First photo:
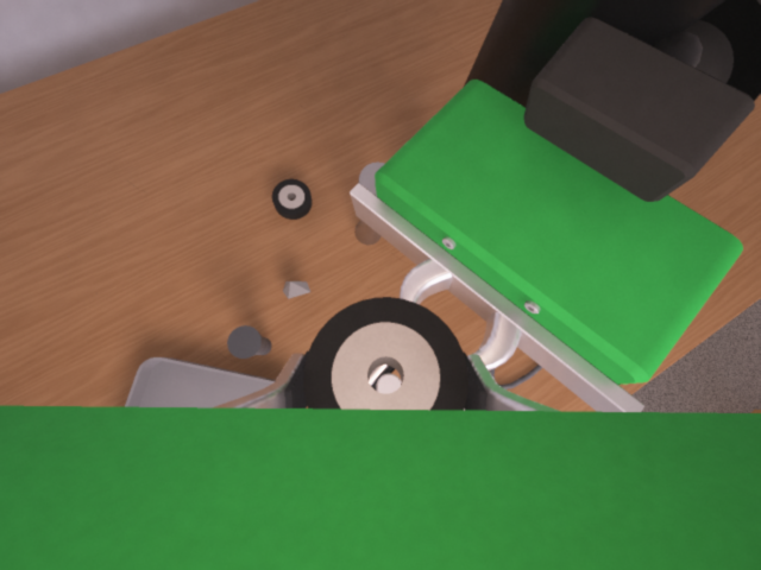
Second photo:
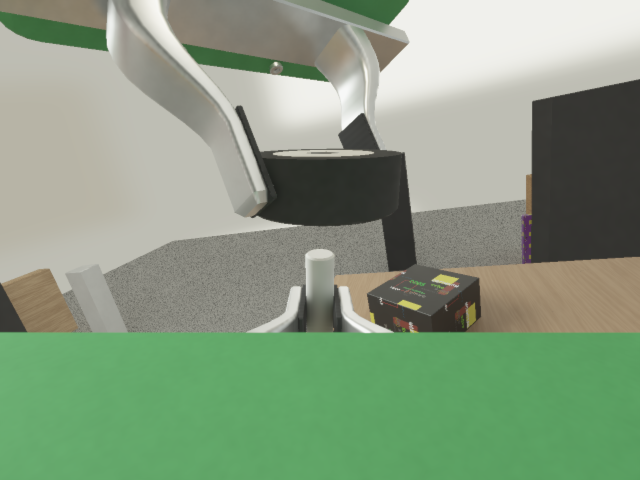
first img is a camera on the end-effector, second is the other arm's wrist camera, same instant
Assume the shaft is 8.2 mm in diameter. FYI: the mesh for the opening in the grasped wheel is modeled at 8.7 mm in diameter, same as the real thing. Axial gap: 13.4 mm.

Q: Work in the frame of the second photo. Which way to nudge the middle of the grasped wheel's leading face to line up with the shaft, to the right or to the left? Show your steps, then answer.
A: Leading end at (323,206), shaft at (319,253)
Gap along the axis ≈ 13.4 mm
Pushed straight on, it lands at (323,252)
Its miss has a component of 3.6 px to the right
Scale that way ≈ 3.52 px/mm
Offset = 3.6 / 3.52 = 1.0 mm
=> Left
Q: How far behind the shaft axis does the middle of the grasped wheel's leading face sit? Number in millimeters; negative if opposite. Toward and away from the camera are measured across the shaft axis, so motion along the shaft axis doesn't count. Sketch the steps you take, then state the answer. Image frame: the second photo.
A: Leading end at (323,206), shaft at (319,253)
Gap along the axis ≈ 13.4 mm
Pushed straight on, it lands at (323,252)
Its miss has a component of 1.1 px away from the viewer
Scale that way ≈ 1.31 px/mm
Offset = 1.1 / 1.31 = 0.8 mm
=> +0.8
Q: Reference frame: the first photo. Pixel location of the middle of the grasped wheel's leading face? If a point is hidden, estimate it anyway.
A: (385,381)
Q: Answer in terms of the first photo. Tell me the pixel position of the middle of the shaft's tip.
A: (389,386)
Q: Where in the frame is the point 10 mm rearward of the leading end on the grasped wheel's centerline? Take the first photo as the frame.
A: (385,376)
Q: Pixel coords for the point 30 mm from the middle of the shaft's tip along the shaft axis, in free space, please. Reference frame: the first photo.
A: (391,372)
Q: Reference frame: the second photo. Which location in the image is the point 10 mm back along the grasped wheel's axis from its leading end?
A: (323,168)
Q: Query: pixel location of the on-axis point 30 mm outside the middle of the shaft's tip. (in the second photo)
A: (319,142)
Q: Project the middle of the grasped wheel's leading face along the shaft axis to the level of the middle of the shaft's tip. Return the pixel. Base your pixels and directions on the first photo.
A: (385,386)
